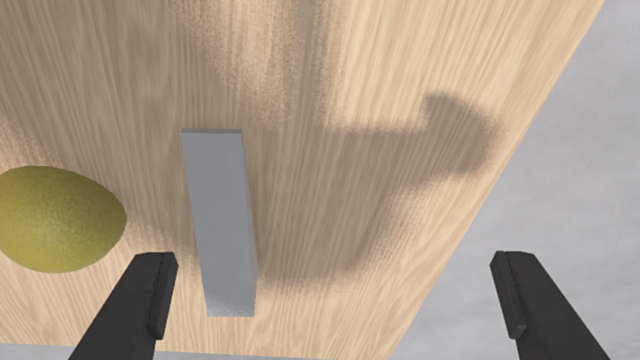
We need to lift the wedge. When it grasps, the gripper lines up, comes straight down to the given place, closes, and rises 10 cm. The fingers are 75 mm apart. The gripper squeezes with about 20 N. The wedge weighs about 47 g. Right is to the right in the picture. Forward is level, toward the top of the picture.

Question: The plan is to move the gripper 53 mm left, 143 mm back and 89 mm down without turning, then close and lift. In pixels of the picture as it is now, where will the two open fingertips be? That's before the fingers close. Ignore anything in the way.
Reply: [165, 265] and [297, 265]

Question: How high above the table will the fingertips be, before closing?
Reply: 9 mm

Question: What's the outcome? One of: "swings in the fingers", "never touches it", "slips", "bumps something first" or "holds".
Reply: holds

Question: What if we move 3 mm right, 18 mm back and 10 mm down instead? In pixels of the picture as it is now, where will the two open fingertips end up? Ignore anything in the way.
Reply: [209, 263] and [479, 262]

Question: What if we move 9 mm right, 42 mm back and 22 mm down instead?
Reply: [245, 270] and [471, 270]

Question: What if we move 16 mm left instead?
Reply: [107, 258] and [423, 257]

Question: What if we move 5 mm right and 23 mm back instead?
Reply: [212, 303] and [488, 303]
